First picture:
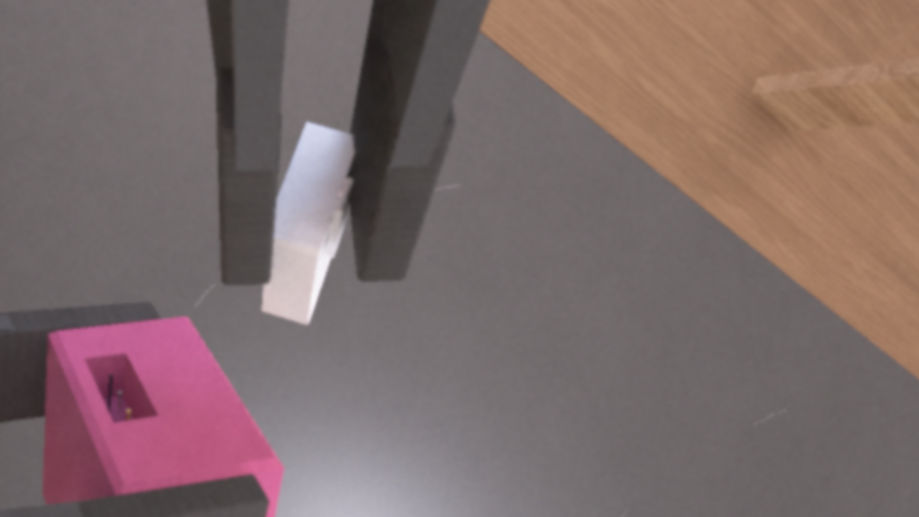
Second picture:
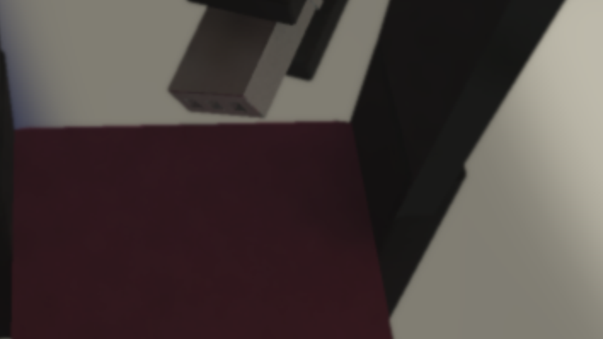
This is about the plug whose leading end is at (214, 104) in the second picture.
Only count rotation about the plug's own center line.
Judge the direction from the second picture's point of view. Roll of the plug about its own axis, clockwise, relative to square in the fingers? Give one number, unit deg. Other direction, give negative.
-21
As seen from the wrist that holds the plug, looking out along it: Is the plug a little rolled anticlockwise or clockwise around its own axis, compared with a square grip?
clockwise
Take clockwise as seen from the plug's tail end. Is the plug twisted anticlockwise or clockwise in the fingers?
clockwise
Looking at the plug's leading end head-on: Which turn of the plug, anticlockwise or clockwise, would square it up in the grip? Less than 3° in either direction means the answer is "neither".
clockwise
